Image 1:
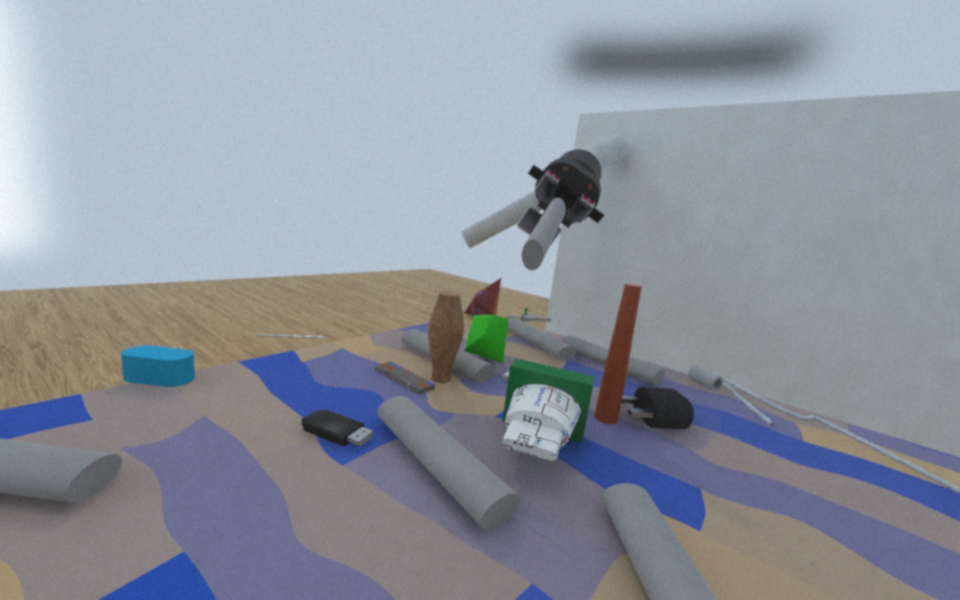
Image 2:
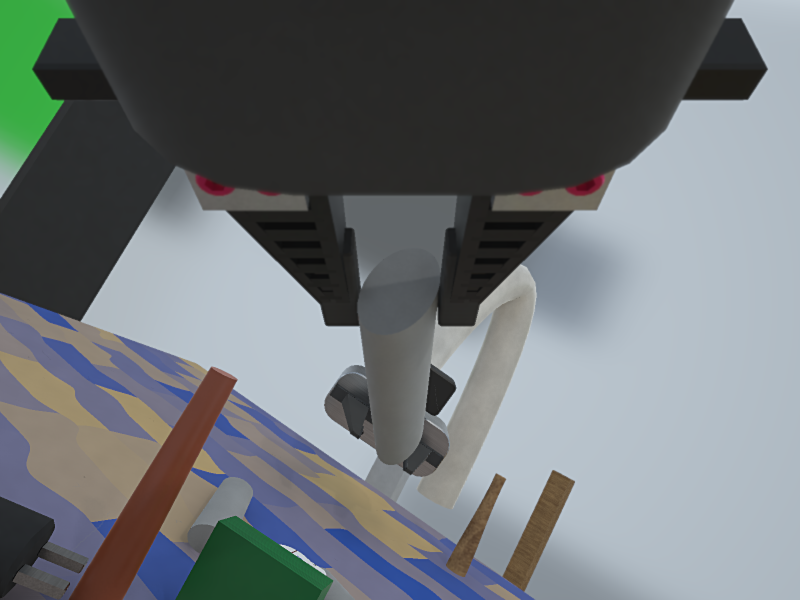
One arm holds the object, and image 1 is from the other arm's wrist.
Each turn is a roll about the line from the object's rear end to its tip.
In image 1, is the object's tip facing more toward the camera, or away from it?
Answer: Toward
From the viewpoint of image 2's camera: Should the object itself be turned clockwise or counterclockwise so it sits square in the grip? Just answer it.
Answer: Counterclockwise
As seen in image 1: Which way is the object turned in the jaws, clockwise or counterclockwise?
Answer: Counterclockwise
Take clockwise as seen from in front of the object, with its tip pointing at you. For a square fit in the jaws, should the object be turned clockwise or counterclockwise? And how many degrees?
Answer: 30 degrees clockwise
